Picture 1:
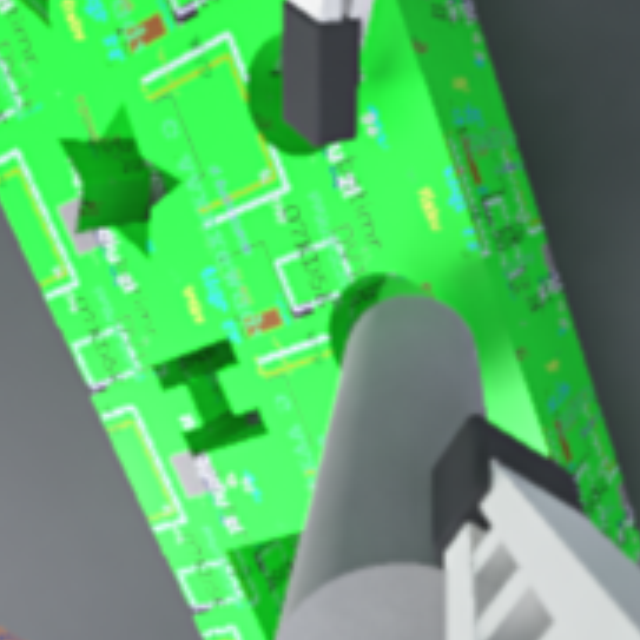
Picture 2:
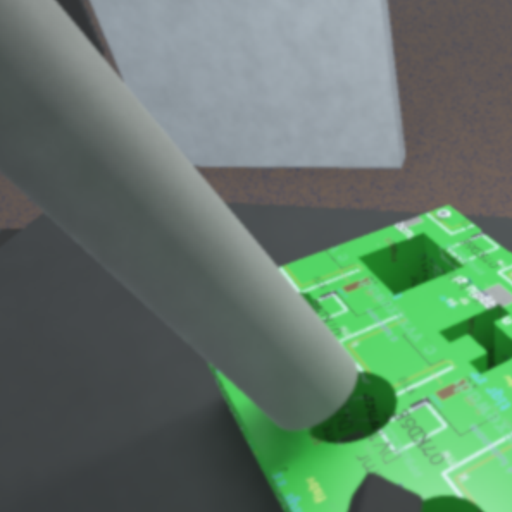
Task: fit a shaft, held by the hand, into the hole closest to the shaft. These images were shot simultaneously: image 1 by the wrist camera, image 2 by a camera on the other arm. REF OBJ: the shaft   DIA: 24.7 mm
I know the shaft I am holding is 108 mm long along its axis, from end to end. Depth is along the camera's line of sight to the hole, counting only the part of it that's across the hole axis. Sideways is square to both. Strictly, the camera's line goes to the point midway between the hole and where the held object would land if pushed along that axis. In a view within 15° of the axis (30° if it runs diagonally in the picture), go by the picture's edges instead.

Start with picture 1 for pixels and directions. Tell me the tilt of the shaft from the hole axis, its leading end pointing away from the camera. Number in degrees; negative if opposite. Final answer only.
17.3
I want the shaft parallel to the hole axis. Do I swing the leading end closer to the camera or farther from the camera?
closer
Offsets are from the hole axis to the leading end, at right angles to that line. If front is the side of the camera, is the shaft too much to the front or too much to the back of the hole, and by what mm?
Too much to the front, 5.0 mm.
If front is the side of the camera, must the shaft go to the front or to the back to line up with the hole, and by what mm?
To the back, 5.0 mm.
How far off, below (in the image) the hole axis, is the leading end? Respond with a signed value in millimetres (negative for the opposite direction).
6.1
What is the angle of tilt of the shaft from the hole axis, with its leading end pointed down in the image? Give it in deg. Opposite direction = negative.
-12.5
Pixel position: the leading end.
[411, 361]
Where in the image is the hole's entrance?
[385, 338]
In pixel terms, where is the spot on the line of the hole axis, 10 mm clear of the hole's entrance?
[364, 349]
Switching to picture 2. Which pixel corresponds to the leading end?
[314, 389]
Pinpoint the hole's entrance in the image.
[348, 405]
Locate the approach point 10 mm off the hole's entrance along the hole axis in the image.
[341, 377]
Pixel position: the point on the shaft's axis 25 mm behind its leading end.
[250, 322]
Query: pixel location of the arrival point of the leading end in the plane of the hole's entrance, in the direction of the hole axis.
[318, 403]
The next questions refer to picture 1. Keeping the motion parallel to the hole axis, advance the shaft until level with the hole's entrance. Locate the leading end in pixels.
[421, 354]
